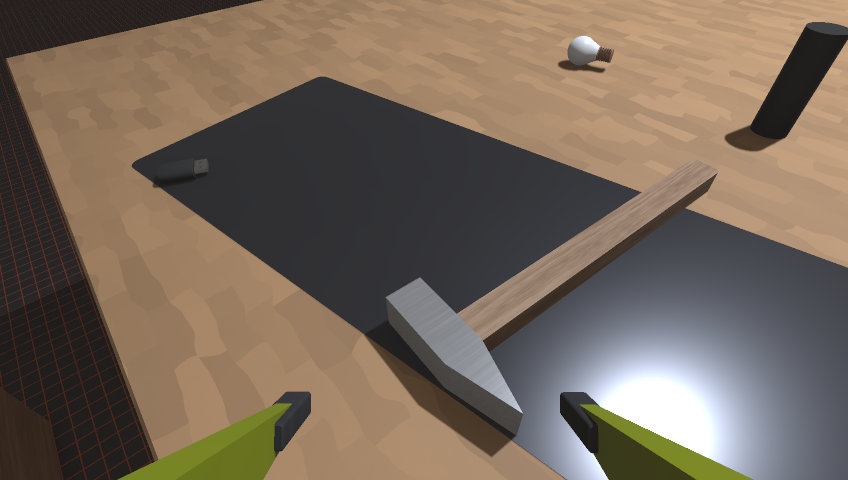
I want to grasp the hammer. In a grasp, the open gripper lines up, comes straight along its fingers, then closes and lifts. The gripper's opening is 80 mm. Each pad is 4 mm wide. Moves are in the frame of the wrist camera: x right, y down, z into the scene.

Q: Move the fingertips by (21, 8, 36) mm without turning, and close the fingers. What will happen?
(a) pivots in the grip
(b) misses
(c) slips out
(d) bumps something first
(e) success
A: b

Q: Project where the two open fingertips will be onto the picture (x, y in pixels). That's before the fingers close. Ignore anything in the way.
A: (386, 389) and (584, 389)
